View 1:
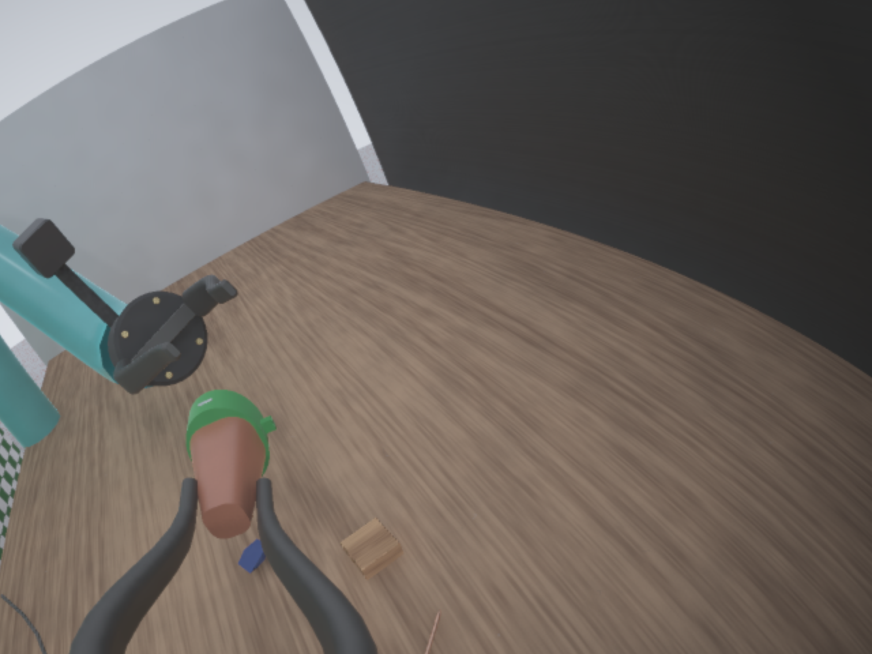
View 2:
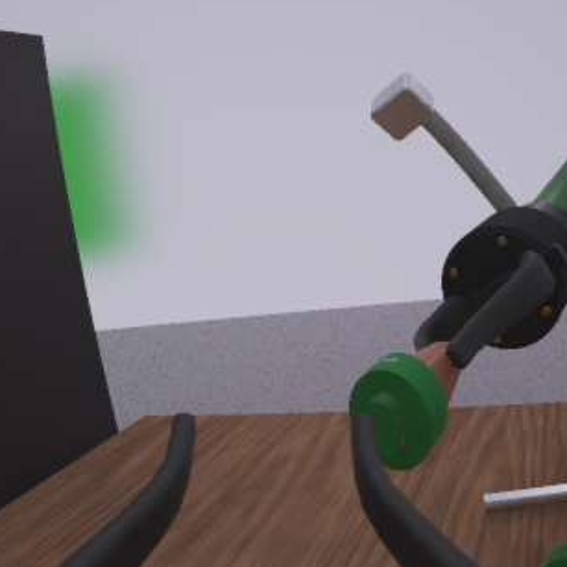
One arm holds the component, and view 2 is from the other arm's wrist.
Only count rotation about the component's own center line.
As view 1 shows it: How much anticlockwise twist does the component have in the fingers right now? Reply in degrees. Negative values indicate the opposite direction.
27

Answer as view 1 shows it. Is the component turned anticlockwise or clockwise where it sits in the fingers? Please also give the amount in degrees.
Anticlockwise, 27°

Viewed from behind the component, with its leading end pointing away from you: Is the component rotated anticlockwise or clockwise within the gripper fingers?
Anticlockwise

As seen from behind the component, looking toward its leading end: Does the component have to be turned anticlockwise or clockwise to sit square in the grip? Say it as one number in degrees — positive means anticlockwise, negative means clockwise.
-27
